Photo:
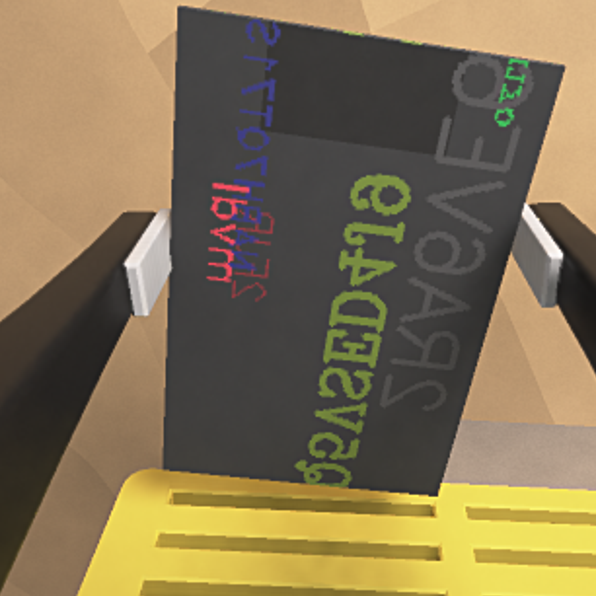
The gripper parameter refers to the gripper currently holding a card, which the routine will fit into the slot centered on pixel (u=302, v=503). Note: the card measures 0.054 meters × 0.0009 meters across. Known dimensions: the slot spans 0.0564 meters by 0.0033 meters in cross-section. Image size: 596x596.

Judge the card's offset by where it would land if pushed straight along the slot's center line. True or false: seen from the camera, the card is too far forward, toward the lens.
True
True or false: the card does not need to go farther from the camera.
False
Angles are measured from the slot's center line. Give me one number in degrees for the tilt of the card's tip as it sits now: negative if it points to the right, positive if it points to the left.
+5°
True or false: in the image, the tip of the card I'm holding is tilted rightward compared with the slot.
False
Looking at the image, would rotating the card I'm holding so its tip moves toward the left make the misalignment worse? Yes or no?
Yes
